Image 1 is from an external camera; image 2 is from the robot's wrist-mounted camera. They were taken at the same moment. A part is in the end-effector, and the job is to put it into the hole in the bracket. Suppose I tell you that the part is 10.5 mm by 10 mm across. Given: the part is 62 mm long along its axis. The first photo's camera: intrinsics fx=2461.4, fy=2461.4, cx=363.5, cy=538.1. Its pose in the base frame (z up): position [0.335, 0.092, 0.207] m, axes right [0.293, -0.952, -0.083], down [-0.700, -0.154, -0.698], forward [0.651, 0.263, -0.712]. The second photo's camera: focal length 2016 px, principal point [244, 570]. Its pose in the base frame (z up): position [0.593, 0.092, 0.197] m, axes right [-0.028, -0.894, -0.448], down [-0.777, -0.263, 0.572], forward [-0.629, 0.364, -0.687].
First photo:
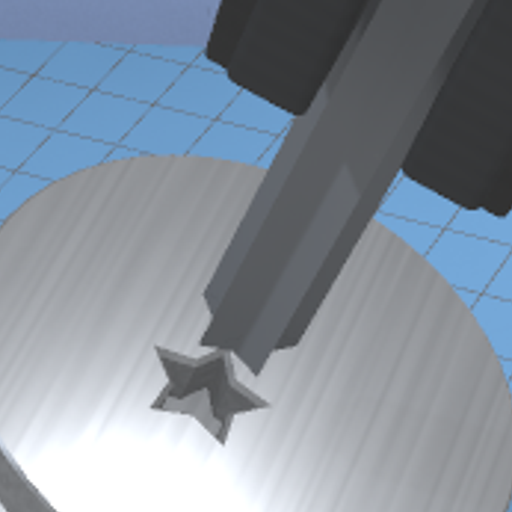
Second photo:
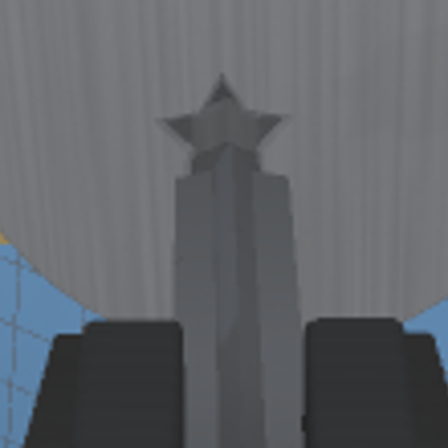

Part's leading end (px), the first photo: [243, 331]
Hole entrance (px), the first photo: [205, 389]
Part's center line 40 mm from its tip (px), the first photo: [398, 51]
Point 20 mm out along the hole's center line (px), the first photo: [270, 264]
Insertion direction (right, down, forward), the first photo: [-0.36, 0.55, 0.75]
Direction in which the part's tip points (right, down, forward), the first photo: [-0.37, 0.54, 0.76]
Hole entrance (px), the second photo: [224, 140]
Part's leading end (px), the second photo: [232, 194]
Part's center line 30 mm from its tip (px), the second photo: [238, 376]
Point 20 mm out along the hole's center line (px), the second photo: [224, 244]
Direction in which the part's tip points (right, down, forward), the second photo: [-0.02, -0.64, 0.77]
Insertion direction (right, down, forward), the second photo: [0.00, -0.63, 0.78]
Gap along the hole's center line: 10.3 mm
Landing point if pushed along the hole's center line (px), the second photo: [232, 142]
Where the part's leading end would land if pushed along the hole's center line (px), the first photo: [211, 394]

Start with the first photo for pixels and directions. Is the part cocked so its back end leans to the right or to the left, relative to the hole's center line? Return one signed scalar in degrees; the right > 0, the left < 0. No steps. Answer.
1

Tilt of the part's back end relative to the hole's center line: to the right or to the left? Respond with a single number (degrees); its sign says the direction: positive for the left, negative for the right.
-1

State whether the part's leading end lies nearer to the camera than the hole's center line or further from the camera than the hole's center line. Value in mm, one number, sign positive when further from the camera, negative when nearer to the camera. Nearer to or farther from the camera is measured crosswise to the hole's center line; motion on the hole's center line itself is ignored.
-0.2

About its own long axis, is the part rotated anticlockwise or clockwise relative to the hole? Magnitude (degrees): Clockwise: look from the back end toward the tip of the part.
Clockwise, 1°

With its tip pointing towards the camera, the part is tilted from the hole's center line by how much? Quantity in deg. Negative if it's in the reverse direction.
-1

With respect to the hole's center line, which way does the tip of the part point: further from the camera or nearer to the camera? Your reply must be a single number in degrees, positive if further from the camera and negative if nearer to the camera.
1
